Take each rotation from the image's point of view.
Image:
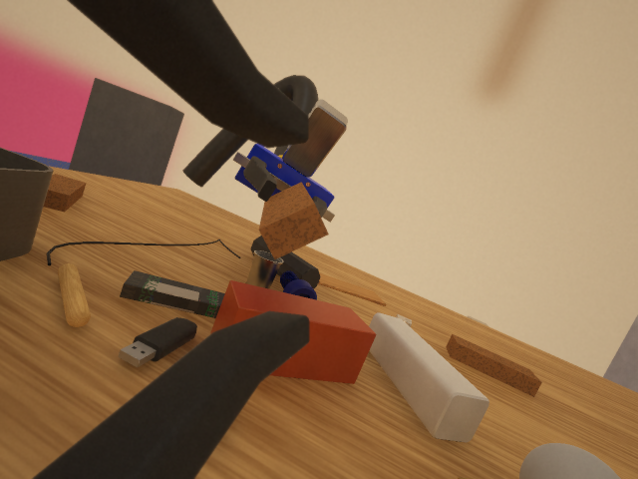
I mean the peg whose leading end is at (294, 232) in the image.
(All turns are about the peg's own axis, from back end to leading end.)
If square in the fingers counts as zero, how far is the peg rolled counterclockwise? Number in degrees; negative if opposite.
-32
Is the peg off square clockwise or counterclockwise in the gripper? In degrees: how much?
clockwise, 32°
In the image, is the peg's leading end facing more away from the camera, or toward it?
toward
